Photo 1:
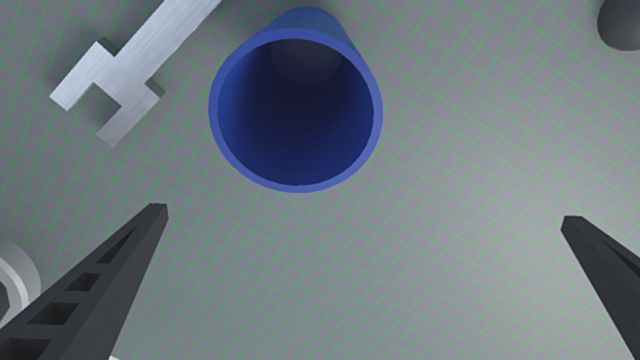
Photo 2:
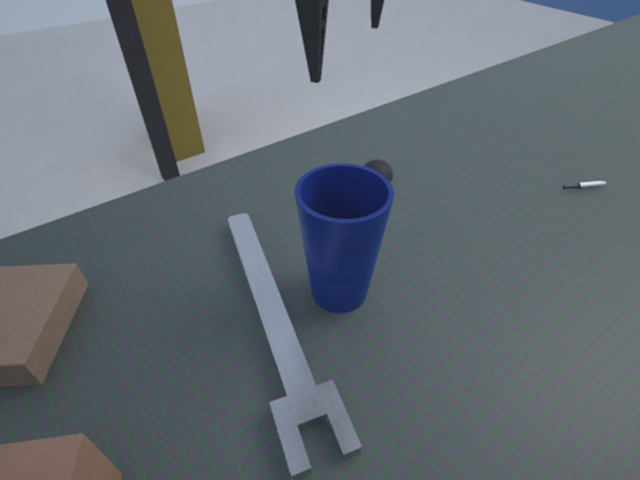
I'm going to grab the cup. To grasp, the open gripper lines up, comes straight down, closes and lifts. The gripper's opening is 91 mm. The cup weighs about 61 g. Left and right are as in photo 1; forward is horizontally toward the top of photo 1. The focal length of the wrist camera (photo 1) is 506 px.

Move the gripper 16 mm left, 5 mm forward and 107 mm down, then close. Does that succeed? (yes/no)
yes

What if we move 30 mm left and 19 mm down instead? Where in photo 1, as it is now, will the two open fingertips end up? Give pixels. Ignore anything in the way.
[76, 171] and [419, 182]

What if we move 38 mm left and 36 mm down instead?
[72, 145] and [382, 154]

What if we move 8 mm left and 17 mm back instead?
[144, 267] and [513, 278]

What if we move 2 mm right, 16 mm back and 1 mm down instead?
[186, 263] and [553, 274]
